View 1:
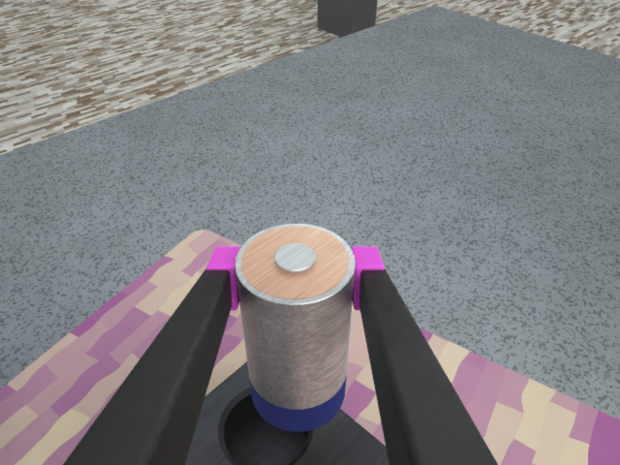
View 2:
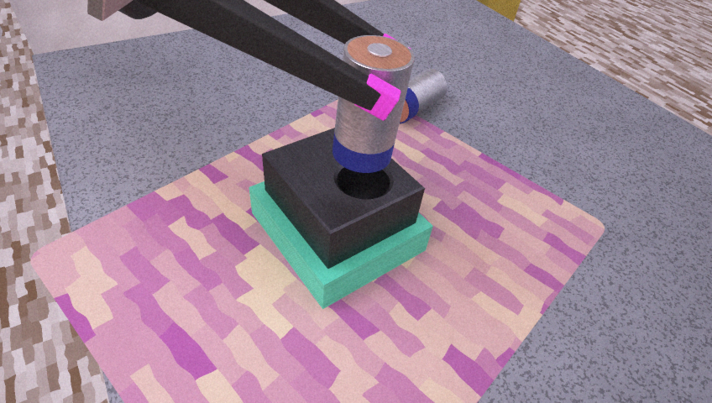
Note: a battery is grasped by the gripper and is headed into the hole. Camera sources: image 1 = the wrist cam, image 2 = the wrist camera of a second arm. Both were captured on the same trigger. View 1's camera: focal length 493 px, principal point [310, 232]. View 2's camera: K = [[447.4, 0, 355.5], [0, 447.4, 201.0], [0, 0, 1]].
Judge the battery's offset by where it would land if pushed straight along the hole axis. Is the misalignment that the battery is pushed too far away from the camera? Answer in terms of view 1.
No
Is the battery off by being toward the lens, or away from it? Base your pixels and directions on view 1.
Toward the lens, 2.9 mm.
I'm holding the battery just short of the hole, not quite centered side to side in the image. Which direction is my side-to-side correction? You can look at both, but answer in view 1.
Leftward.
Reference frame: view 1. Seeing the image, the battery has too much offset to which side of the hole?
The right
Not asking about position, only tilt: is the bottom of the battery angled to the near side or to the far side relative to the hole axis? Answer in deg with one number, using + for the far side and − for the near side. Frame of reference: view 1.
-2
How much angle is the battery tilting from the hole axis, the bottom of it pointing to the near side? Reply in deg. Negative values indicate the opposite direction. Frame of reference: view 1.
2
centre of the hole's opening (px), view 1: [265, 426]
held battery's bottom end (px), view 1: [298, 388]
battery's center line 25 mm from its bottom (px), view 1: [297, 342]
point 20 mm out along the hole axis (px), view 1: [262, 399]
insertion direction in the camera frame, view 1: [0.00, 0.75, 0.66]
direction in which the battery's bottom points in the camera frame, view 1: [0.00, 0.78, 0.63]
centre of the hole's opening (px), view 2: [363, 178]
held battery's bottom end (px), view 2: [361, 153]
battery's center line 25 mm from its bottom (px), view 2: [368, 116]
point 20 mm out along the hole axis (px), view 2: [366, 153]
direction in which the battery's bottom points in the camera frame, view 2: [-0.12, 0.69, 0.71]
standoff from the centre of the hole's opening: 30.1 mm
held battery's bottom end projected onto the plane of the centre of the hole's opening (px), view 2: [357, 191]
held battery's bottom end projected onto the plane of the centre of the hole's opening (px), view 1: [299, 429]
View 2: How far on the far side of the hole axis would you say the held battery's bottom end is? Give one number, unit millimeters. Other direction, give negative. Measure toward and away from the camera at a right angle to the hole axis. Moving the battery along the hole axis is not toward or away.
-13.0
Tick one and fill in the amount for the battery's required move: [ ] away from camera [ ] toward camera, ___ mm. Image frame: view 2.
Away from camera, 13.0 mm
